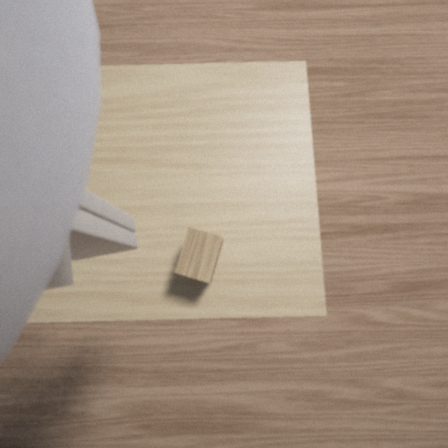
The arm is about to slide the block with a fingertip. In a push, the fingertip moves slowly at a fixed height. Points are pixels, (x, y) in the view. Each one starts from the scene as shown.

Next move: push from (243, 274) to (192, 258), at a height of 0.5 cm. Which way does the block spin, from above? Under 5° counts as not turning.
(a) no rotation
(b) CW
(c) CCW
b

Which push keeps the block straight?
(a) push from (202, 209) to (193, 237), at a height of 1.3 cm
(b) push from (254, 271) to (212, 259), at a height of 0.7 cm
(b)

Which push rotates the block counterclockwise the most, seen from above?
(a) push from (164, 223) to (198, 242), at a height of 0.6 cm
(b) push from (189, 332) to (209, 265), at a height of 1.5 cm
(b)
